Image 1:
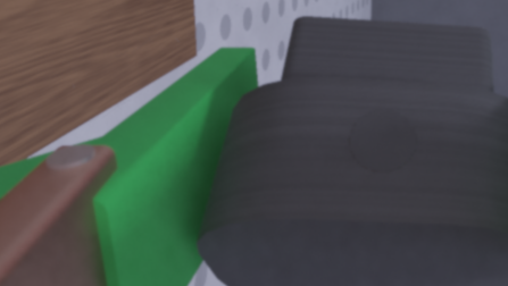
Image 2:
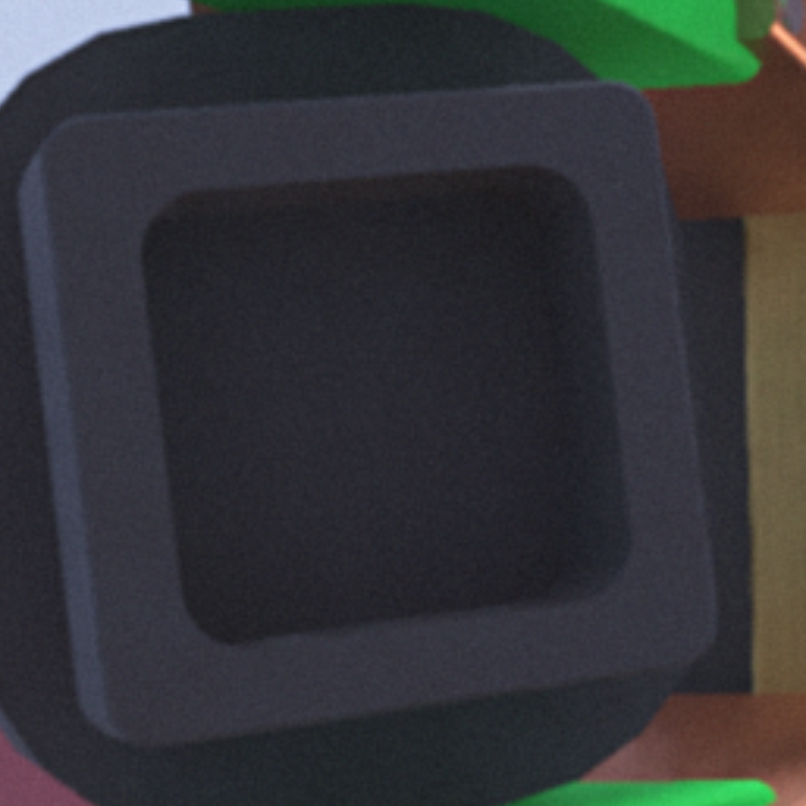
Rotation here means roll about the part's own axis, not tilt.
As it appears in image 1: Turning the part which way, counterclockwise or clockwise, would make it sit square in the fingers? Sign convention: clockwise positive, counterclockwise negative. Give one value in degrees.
-6
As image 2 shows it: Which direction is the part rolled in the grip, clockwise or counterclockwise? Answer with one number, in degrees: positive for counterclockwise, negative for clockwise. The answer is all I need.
6
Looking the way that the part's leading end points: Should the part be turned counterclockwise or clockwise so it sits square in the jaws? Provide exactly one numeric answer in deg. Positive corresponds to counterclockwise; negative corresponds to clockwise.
6
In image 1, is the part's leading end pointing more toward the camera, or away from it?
away
